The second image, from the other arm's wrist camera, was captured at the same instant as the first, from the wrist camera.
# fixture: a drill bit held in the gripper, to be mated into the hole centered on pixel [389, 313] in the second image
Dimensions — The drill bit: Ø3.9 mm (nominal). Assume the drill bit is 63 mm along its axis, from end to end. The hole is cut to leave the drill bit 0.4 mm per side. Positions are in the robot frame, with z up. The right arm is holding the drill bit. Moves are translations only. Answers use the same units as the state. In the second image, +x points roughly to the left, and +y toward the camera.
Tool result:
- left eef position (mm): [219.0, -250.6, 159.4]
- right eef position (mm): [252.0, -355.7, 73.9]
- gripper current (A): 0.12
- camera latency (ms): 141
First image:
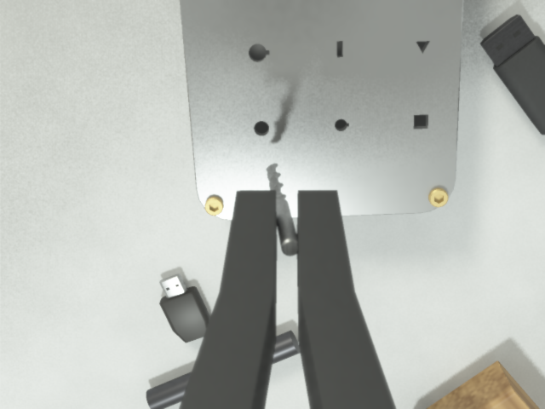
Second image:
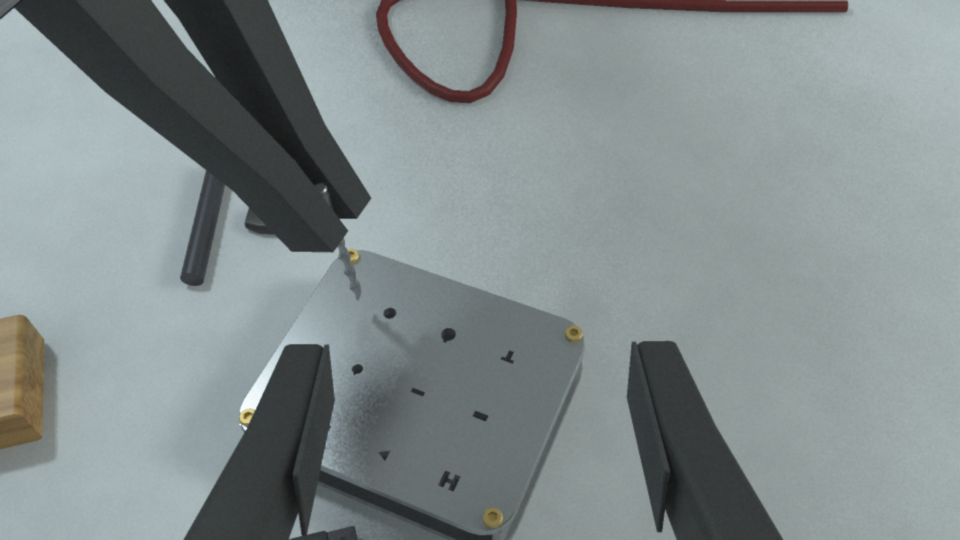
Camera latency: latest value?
141 ms

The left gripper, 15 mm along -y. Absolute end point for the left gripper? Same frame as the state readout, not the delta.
[219.0, -265.6, 159.4]

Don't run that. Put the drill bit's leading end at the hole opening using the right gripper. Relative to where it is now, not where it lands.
[-9.7, 2.6, -9.8]
